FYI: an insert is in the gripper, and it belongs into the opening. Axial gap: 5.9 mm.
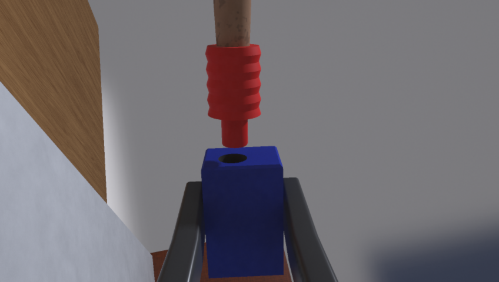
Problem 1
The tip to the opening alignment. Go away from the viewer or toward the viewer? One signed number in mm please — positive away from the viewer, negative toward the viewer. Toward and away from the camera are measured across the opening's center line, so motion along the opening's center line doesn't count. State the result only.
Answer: +1.2
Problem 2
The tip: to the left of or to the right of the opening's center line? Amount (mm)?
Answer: Right, 1.0 mm
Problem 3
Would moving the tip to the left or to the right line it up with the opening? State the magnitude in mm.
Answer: Left, 1.0 mm
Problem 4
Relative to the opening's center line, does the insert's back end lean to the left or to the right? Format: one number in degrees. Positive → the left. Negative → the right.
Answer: -1
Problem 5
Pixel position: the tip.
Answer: [234, 144]
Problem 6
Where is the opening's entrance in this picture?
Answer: [232, 158]
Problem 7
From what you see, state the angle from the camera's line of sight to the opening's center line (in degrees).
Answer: 71 degrees
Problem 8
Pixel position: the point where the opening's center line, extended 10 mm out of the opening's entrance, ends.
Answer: [231, 132]
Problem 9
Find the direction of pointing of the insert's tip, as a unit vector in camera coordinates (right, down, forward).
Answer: [0.00, 0.95, 0.32]
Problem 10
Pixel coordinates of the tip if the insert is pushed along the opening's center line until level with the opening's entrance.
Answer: [235, 159]
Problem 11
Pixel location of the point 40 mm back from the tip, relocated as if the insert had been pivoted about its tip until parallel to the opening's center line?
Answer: [229, 29]
